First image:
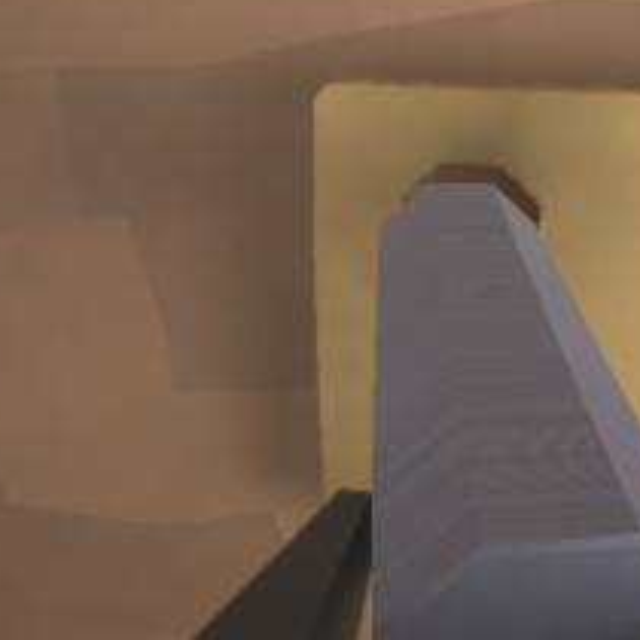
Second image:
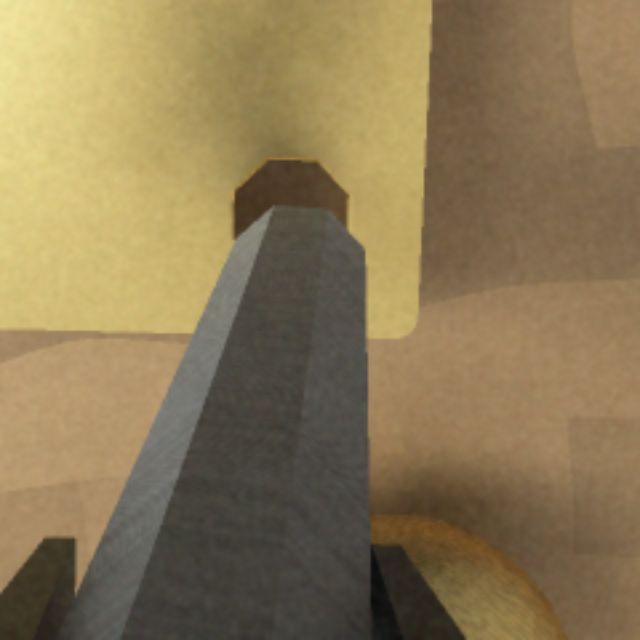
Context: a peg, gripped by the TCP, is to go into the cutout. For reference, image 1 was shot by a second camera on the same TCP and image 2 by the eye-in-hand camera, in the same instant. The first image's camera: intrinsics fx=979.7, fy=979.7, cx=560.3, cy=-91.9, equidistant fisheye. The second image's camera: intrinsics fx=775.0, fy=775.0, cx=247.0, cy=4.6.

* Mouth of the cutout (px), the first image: [470, 233]
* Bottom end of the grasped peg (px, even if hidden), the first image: [457, 255]
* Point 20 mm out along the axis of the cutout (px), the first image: [460, 266]
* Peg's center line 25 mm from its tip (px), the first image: [469, 310]
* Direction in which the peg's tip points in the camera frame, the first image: [-0.17, 0.03, 0.99]
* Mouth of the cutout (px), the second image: [291, 218]
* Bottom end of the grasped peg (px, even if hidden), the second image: [299, 269]
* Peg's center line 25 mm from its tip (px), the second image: [287, 328]
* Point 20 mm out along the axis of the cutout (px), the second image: [297, 252]
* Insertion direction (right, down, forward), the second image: [-0.01, -0.07, 1.00]
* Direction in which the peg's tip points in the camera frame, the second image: [0.15, -0.06, 0.99]
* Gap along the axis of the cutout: 22.3 mm
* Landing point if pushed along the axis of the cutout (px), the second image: [291, 229]
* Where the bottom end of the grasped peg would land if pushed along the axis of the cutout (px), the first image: [468, 219]

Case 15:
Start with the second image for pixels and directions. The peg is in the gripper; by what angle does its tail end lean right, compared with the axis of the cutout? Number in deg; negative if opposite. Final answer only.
-9

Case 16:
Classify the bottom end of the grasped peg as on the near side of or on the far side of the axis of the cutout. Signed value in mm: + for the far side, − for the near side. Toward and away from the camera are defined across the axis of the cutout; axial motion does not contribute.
+2.6

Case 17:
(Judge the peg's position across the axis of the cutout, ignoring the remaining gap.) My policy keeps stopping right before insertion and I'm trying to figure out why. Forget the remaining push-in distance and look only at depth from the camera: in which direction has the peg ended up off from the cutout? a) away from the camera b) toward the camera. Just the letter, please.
a

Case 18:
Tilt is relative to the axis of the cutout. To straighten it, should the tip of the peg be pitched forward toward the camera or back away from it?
The tip should be pitched forward toward the camera.

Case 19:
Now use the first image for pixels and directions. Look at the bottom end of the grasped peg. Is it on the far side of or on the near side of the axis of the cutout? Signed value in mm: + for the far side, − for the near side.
-2.5

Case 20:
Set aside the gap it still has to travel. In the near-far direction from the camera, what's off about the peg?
It's too near the camera.

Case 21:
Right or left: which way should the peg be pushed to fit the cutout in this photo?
It should be pushed to the right.
